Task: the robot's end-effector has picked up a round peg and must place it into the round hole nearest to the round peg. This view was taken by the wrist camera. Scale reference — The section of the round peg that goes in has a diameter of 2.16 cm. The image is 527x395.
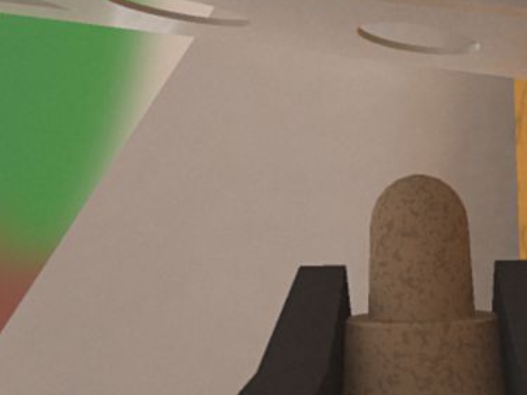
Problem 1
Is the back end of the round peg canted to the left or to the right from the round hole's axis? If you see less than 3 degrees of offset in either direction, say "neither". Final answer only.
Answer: Right
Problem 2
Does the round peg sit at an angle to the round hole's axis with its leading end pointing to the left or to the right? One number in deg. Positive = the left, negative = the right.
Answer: 9
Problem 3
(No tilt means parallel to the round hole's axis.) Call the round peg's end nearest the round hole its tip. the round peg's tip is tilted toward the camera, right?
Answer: no
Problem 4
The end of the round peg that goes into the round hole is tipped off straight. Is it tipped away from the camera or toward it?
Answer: away
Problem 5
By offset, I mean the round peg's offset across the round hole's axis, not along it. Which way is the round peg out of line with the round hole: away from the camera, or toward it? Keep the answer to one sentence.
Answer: It is out of line away from the camera.
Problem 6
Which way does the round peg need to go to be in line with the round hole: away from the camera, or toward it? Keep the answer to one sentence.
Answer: It needs to go toward the camera.
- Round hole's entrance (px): [417, 40]
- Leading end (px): [417, 176]
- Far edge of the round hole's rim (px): [417, 52]
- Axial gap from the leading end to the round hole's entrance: 27.9 mm
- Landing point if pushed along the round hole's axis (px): [433, 57]
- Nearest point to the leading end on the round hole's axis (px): [398, 180]
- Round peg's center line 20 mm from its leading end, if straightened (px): [406, 268]
